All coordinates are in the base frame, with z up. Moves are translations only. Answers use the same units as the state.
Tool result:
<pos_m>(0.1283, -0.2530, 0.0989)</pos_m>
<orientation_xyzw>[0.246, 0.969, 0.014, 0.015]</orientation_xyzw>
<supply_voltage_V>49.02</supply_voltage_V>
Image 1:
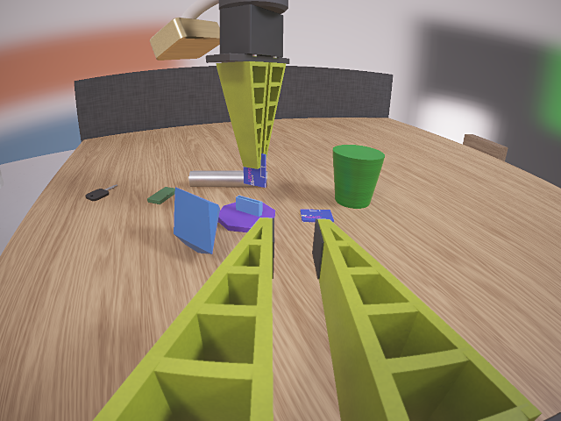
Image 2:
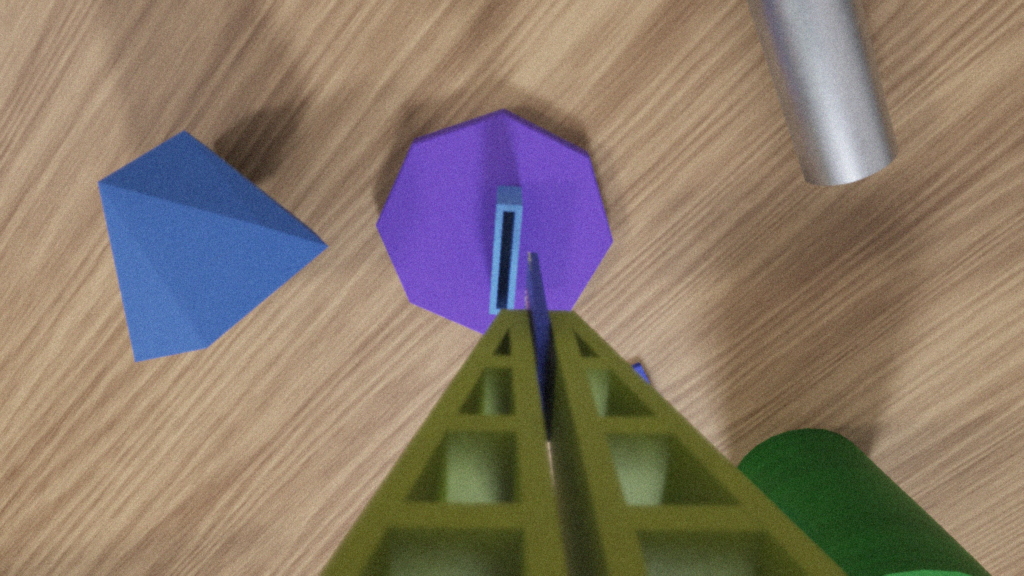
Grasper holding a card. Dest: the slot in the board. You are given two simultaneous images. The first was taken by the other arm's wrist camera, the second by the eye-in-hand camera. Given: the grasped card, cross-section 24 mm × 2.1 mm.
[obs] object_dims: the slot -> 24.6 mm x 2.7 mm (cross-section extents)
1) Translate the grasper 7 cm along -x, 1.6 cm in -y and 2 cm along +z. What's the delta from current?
(-0.0700, -0.0160, 0.0200)

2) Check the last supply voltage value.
49.02 V
